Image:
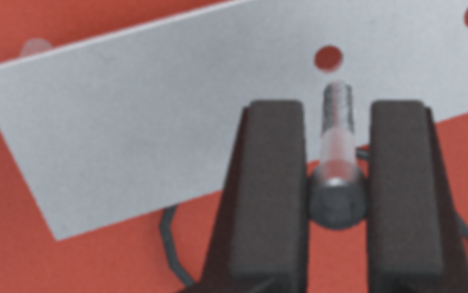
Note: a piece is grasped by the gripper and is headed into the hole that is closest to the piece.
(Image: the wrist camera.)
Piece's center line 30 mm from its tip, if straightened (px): [400, 192]
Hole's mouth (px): [328, 59]
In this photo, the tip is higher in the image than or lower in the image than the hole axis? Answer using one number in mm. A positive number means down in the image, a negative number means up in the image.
3.2
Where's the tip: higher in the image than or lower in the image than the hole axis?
Lower
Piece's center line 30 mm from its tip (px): [337, 199]
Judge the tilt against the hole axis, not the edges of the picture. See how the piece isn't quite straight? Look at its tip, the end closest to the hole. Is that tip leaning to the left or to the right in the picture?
Right
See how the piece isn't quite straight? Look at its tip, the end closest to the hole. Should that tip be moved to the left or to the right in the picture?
Left
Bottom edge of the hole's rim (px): [328, 73]
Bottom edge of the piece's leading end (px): [338, 106]
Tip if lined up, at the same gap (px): [338, 75]
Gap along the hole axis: 6.8 mm
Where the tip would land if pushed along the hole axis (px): [328, 76]
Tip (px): [338, 93]
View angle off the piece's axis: 26 deg
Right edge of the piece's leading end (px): [353, 93]
